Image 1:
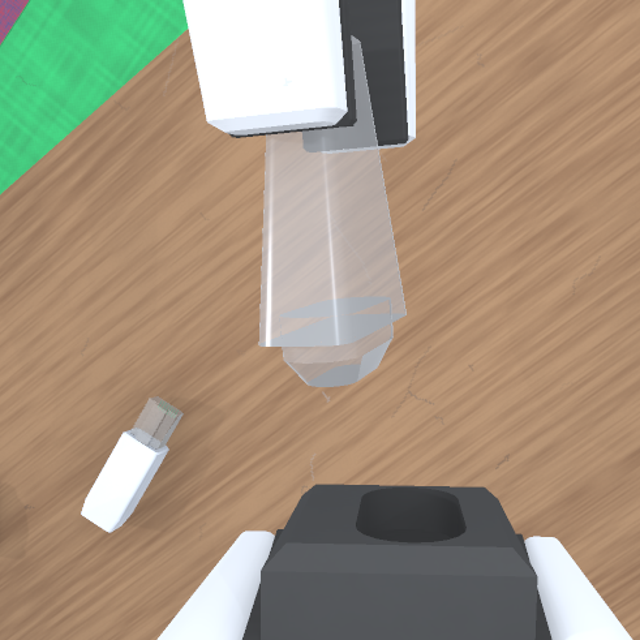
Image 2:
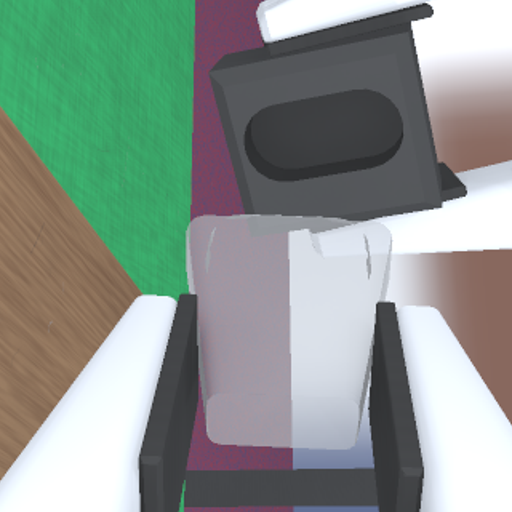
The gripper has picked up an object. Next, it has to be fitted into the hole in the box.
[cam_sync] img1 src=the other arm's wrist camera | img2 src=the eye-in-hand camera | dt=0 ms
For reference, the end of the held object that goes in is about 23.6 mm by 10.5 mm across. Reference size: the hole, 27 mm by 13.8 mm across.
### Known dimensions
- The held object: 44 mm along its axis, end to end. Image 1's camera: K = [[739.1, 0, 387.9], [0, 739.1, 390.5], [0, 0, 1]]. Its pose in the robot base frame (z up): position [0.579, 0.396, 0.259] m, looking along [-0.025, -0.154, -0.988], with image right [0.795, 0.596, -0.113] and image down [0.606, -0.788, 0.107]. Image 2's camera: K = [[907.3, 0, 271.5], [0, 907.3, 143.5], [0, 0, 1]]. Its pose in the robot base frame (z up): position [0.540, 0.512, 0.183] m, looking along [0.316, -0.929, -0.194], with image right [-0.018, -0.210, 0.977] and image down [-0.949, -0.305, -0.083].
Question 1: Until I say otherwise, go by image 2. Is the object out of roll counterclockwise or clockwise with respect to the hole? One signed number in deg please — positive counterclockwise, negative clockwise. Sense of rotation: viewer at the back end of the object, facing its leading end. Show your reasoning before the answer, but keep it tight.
Across its leading end, its midline runs from (238, 234) to (339, 238)
Matched to the hole, that would run from (240, 246) to (338, 226)
So it's rolled about 15° clockwise
Answer: -15
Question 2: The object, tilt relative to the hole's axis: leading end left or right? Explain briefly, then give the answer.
Leading end at (289, 236)
30 mm back along its center line: (285, 348)
If it were straight, that would be at (253, 337)
The difference has a component of 33.6 px right
At about 8.27 px/mm, that's 33.6 / 8.27 = 4.1 mm
Its back end leans asin(4.1 / 30) = 8° that way, so its leading end points left
Answer: Left
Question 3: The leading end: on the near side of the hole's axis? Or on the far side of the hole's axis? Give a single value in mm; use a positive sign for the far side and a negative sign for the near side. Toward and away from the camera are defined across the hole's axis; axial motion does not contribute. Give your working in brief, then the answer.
Image 2: leading end at (289, 236), hole at (322, 136)
Image 1: leading end at (343, 374), hole at (410, 511)
Let g be the gap along the axis, d the offset away from image 2's camera, and s the offset to the right in image 2
s ≈ 0.3 mm
In image 2 it looks 16.0 mm out along the axis: 0.32 g + 0.95 d = 16.0
In image 1 it looks 18.4 mm out along the axis: 0.96 g + 0.13 d - 0.23 s = 18.4
Solving: g = 17.8 mm, d = 10.9 mm
Answer: 10.9
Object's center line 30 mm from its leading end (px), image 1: (326, 148)
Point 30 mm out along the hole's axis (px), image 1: (414, 284)
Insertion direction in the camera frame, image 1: [-0.01, 0.99, 0.11]
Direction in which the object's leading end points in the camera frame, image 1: [0.06, 0.97, 0.22]
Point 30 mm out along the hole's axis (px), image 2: (298, 204)
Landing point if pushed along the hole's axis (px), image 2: (304, 193)
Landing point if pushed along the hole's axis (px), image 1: (342, 499)
